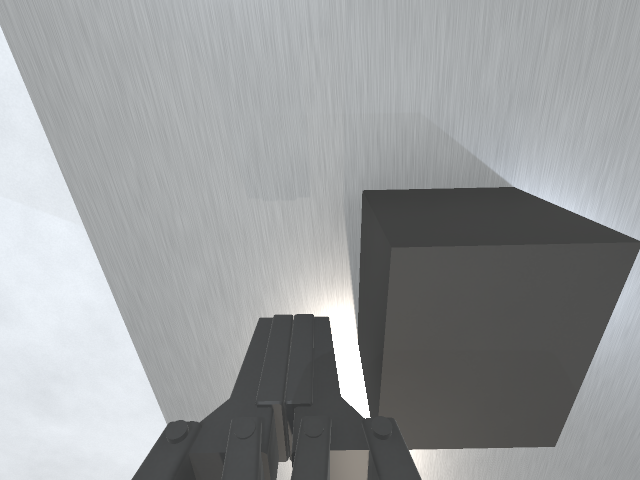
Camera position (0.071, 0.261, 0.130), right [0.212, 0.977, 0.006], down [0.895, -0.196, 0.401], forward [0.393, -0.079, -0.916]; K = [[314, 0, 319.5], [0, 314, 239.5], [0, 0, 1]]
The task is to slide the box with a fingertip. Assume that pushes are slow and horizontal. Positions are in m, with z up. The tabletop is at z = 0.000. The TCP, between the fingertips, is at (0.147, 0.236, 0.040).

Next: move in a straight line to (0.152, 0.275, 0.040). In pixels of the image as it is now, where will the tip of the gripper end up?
(404, 332)

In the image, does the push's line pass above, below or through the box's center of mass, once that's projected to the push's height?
Through it

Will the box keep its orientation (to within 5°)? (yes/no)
yes
